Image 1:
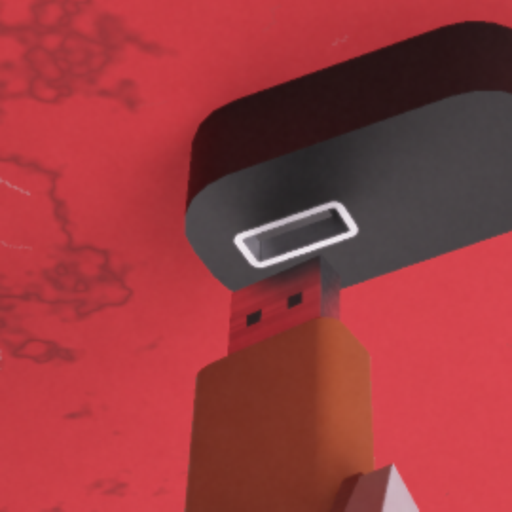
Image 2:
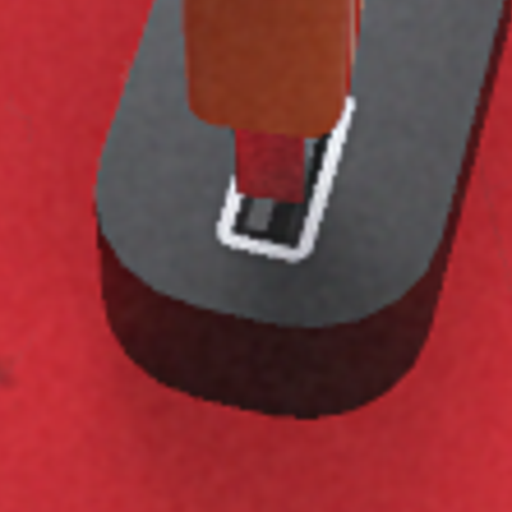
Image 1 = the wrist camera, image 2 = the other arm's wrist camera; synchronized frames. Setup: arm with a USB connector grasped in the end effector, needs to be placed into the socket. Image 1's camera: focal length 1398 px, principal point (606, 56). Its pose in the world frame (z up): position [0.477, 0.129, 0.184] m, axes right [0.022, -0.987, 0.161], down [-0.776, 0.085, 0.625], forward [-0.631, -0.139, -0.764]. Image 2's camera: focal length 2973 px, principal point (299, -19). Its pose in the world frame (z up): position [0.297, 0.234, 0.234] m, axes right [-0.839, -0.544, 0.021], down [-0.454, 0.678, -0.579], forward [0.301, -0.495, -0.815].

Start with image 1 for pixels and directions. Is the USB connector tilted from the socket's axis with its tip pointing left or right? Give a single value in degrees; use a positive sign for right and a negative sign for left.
0
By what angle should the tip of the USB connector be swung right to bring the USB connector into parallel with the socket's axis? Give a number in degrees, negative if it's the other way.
0
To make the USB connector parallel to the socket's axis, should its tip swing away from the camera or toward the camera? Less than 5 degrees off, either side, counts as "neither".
neither
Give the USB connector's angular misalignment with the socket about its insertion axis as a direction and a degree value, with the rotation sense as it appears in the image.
anticlockwise 6 deg
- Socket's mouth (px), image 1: (296, 234)
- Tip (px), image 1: (285, 283)
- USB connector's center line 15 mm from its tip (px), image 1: (283, 385)
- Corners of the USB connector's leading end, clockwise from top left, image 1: (230, 292), (321, 252), (341, 275), (251, 314)
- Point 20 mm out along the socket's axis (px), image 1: (295, 366)
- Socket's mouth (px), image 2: (286, 167)
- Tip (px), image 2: (283, 124)
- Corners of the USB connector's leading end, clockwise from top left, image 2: (264, 45), (331, 53), (304, 205), (235, 196)
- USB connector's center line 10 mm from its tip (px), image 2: (283, 36)
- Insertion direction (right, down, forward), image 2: [-0.02, 0.58, 0.82]
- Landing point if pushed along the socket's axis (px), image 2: (282, 182)
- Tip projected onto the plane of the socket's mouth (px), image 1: (286, 238)
